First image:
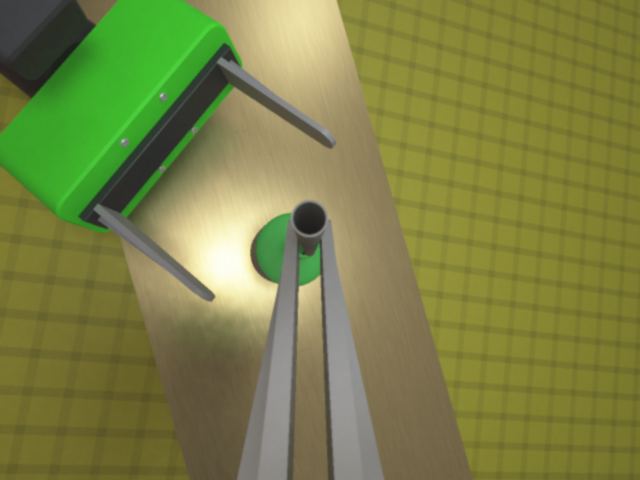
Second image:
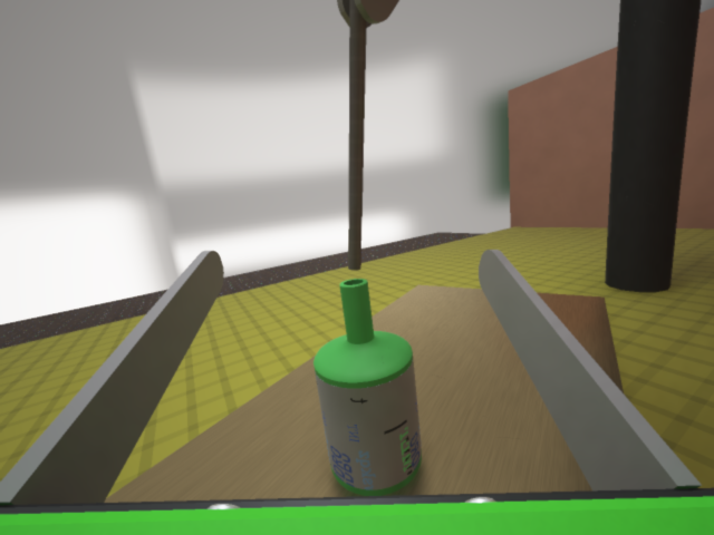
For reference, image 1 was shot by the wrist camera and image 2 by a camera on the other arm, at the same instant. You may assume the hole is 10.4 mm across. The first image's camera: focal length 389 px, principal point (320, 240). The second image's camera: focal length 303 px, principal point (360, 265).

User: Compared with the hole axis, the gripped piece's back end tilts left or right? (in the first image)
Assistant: left
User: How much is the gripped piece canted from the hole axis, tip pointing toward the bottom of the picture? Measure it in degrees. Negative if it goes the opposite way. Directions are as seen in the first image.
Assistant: 0
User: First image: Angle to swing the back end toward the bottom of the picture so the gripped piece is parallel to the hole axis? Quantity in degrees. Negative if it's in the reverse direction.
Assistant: 0
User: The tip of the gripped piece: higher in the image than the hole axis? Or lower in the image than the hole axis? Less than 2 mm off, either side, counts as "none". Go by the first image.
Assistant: lower
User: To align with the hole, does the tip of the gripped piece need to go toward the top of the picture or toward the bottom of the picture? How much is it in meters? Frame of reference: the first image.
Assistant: up, 0.0028 m
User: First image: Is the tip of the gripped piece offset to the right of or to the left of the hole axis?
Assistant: right
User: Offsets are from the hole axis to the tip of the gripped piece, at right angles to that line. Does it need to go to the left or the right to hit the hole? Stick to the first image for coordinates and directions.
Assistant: left
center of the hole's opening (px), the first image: (305, 246)
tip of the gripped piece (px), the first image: (309, 250)
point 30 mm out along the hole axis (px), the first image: (316, 244)
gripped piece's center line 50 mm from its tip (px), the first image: (309, 247)
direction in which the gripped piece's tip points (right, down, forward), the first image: [-0.03, 0.06, 1.00]
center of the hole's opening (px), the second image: (353, 282)
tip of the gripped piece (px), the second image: (354, 268)
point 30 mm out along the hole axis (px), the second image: (345, 223)
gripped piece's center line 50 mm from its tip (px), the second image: (356, 166)
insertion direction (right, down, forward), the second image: [0.12, 0.97, 0.21]
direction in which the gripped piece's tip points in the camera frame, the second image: [-0.02, 0.93, 0.37]
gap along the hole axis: 0.0068 m
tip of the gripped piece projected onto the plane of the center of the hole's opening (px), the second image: (356, 280)
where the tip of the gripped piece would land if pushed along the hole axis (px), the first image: (307, 251)
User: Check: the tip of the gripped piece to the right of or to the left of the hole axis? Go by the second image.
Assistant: right
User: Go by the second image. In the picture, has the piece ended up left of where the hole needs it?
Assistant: No
